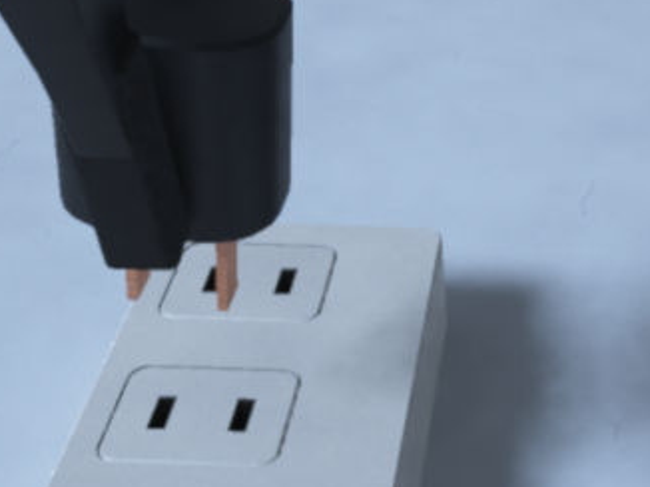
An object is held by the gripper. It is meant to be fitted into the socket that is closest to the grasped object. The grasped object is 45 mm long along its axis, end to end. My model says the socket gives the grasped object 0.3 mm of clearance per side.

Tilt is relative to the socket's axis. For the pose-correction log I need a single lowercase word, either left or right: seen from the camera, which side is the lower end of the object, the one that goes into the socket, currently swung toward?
left
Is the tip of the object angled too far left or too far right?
Too far left
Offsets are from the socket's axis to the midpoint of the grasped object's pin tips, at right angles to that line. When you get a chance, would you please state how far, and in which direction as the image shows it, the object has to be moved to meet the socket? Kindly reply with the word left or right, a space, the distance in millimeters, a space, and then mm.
left 0.9 mm
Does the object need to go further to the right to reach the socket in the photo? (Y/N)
N
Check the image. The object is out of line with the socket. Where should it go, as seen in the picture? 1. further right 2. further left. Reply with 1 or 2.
2
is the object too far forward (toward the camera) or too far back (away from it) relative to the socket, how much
too far forward, 3.9 mm
